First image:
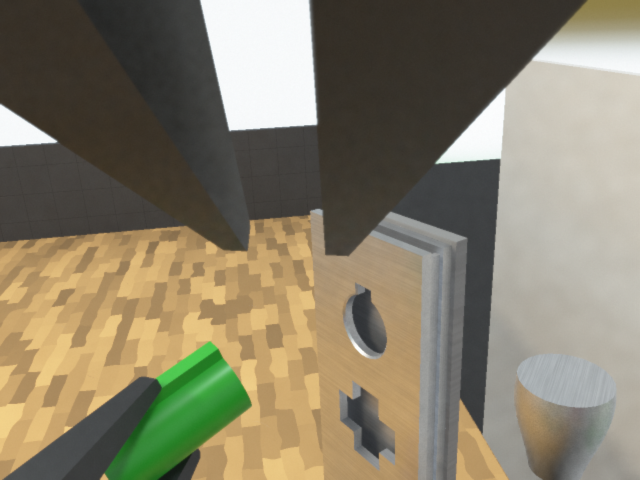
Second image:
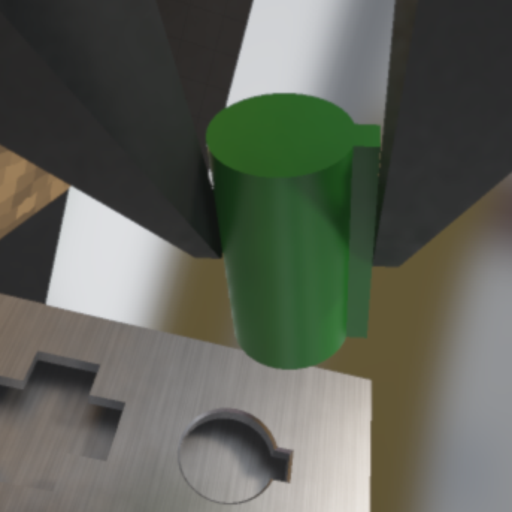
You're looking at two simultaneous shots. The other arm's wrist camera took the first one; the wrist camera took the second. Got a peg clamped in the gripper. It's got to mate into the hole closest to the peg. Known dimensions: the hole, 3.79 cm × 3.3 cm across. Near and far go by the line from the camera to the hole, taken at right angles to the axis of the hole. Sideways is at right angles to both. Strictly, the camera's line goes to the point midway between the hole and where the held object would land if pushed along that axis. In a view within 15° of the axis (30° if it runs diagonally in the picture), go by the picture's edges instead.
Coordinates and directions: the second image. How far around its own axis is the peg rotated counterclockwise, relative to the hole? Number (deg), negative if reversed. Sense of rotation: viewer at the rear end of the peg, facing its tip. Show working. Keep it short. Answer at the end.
Across its tip, its midline runs from x=225, y=319 to x=358, y=325
Matched to the hole, that would run from x=225, y=319 to x=358, y=325
So it's rolled about 0°
Answer: 0
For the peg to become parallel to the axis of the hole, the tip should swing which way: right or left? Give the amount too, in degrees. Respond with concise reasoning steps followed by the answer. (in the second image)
Tip at x=291, y=322
50 mm back along its center line: x=283, y=171
If it were straight, that would be at x=352, y=183
The difference has a component of 67.2 px left
At about 4.66 px/mm, that's 67.2 / 4.66 = 14.4 mm
Its rear end leans asin(14.4 / 50) = 17° that way, so its tip points right
Answer: left, 17 degrees
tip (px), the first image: x=231, y=378
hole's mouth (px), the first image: x=363, y=326
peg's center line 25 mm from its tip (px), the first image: x=181, y=414
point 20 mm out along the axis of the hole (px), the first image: x=332, y=339
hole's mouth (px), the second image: x=229, y=453
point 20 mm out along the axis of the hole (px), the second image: x=241, y=424
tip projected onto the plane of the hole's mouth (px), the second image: x=234, y=454
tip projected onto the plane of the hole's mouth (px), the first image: x=363, y=323
